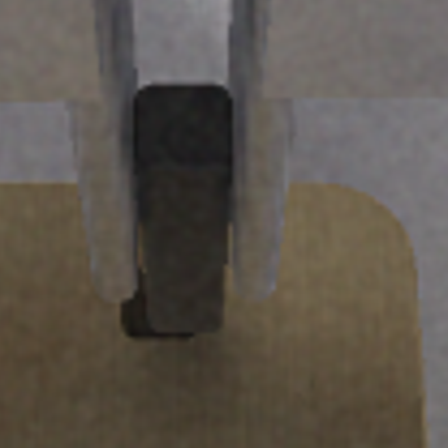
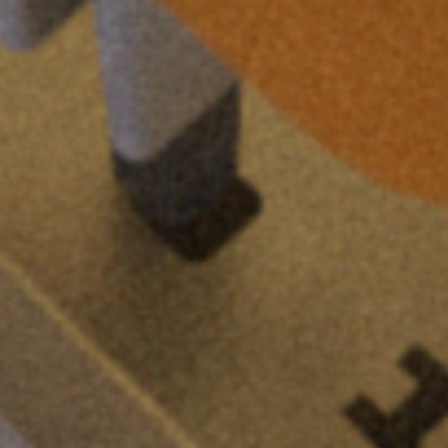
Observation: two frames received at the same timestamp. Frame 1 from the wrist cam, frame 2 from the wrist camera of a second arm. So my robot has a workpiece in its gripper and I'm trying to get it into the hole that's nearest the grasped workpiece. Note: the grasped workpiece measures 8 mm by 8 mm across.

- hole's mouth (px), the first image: (161, 302)
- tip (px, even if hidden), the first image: (185, 299)
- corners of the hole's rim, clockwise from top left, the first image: (122, 265), (200, 265), (200, 338), (120, 338)
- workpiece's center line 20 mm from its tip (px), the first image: (184, 223)
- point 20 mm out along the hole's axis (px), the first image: (156, 227)
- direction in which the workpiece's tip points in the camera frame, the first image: [-0.05, 0.50, 0.86]
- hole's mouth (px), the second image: (196, 202)
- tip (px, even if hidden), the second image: (175, 171)
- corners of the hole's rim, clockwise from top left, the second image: (120, 200), (199, 134), (272, 204), (194, 271)
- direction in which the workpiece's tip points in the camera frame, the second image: [0.00, 0.42, 0.91]
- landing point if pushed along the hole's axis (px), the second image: (175, 179)
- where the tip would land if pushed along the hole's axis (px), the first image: (185, 303)
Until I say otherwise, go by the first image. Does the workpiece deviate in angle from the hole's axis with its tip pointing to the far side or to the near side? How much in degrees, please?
0 degrees
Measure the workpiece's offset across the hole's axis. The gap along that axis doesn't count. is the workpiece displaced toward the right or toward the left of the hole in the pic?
toward the right
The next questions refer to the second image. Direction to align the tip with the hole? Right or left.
right
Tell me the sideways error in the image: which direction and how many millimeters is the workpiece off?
Left, 1.7 mm
